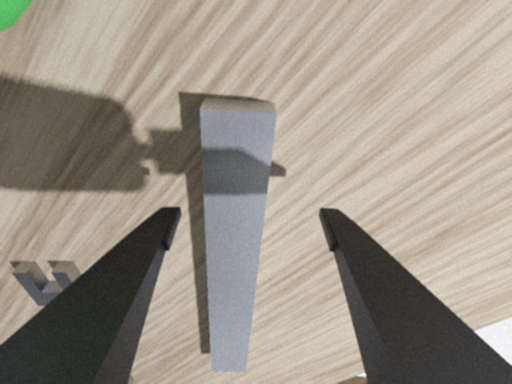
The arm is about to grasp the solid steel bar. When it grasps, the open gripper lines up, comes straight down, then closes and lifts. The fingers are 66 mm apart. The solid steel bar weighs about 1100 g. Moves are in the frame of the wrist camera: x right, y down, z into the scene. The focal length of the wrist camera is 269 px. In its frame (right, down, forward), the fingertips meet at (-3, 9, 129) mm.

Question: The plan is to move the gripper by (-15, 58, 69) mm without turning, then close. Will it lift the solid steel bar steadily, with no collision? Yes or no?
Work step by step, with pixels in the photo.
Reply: Open fingertips: (187, 283) and (277, 283)
Their height above the table: 6 mm
Way in: clear.
The fingers overlap it by 10 mm from their tips.
Width at the pads: 32 mm
Once gripped, the pads press on it head-on.
Weight: about 1100 g
Center of mass: (232, 281), 5 mm horizontally from the middle of where it's gripped
The pads can hold that.
Answer: Yes

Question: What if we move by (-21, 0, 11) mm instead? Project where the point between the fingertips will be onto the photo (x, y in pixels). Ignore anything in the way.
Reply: (210, 209)
